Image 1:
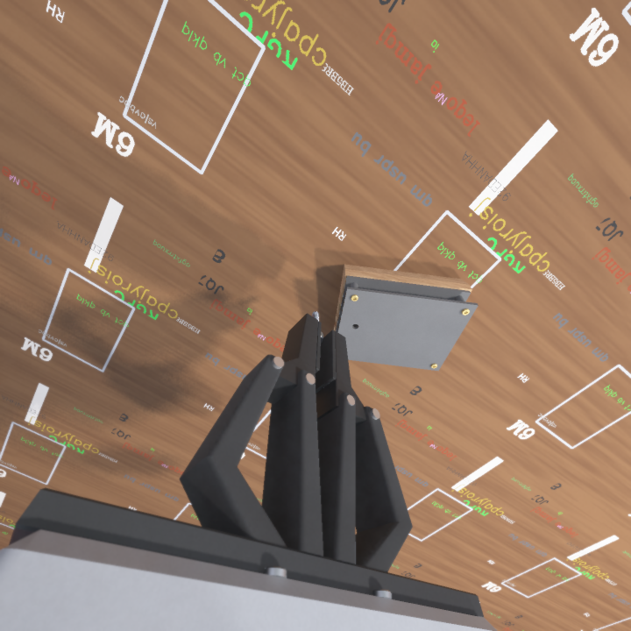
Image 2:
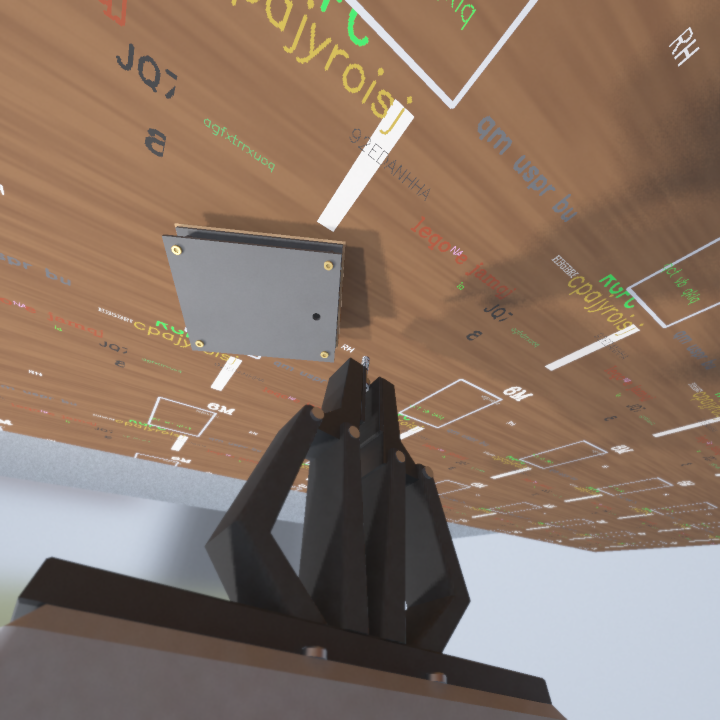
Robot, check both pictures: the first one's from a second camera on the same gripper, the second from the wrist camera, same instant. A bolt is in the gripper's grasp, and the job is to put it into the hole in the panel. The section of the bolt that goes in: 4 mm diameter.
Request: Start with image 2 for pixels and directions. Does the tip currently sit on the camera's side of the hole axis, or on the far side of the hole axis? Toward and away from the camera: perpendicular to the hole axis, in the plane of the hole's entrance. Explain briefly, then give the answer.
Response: Image 2: tip at [366, 358], hole at [316, 316]
Image 1: tip at [315, 313], hole at [355, 326]
Let g be the gap along the axis, d the offset away from image 2's camera, and s the offset to the right in image 2
s ≈ 27.8 mm
In image 2 it looks 14.9 mm out along the axis: 0.51 g + 0.85 d - 0.14 s = 14.9
In image 1 it looks -8.7 mm out along the axis: 0.67 g - 0.72 d - 0.18 s = -8.7
Solving: g = 11.1 mm, d = 15.5 mm
Answer: Far side
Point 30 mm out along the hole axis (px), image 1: [357, 361]
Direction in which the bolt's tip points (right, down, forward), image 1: [-0.03, -0.65, 0.76]
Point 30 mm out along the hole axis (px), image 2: [308, 351]
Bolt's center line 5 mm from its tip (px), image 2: [365, 364]
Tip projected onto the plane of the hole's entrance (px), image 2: [366, 346]
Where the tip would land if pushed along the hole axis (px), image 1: [316, 302]

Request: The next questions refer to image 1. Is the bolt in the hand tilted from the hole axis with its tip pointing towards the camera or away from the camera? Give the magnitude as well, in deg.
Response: Can't tell exactly from this view: somewhere between 14 degrees towards and 23 degrees away. I'd look again from closer, or from another side.
